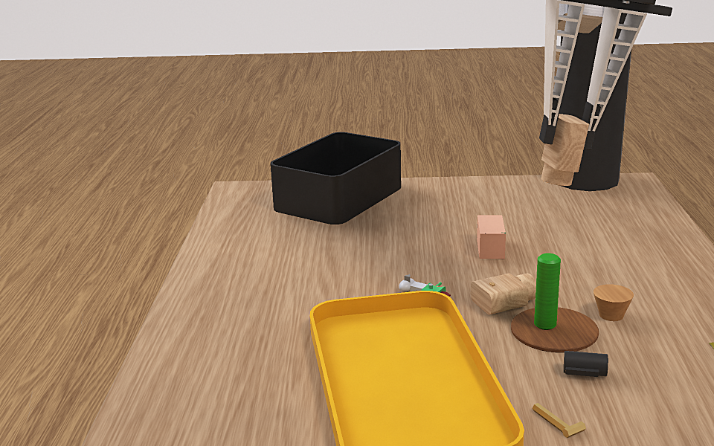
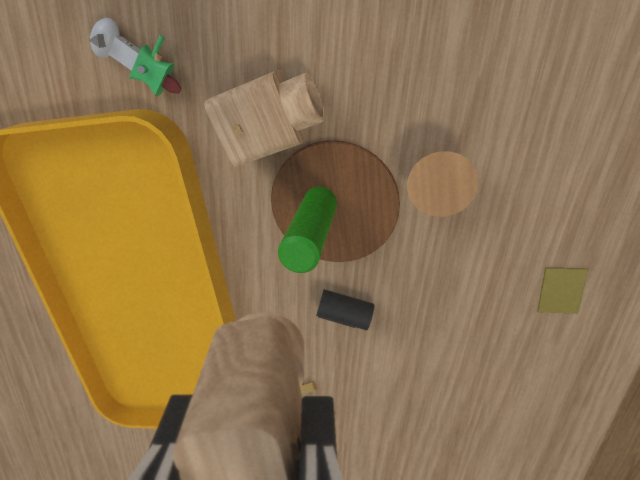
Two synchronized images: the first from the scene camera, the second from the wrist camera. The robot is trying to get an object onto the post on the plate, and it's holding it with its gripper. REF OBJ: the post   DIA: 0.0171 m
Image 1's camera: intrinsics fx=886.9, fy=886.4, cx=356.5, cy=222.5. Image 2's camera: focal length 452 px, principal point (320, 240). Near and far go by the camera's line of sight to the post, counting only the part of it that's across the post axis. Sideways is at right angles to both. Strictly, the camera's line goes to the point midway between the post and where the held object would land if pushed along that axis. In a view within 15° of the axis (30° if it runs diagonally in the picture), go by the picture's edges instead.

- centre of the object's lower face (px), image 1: (556, 181)
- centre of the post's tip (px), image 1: (549, 256)
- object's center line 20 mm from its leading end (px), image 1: (561, 155)
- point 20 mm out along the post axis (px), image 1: (550, 232)
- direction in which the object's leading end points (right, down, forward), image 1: [-0.14, 0.94, 0.30]
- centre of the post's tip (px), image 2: (297, 257)
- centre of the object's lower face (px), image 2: (264, 345)
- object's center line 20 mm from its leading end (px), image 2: (256, 396)
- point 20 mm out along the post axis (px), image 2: (286, 284)
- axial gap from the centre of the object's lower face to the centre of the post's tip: 58.3 mm
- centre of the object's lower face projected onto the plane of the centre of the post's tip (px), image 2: (304, 247)
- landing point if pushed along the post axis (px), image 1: (551, 254)
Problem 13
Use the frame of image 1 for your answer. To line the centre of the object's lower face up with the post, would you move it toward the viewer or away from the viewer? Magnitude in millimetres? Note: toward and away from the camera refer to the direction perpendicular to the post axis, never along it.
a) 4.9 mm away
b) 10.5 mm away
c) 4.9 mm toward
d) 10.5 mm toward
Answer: c
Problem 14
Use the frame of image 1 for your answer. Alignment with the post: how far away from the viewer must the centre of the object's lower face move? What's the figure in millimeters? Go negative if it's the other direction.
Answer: -4.9
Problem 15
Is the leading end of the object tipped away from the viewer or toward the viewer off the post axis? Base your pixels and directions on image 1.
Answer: toward
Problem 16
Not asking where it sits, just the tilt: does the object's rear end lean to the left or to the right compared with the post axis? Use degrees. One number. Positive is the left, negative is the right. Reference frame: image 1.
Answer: -9
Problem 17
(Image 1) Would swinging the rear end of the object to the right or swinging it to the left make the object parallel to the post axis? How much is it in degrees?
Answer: 9° left
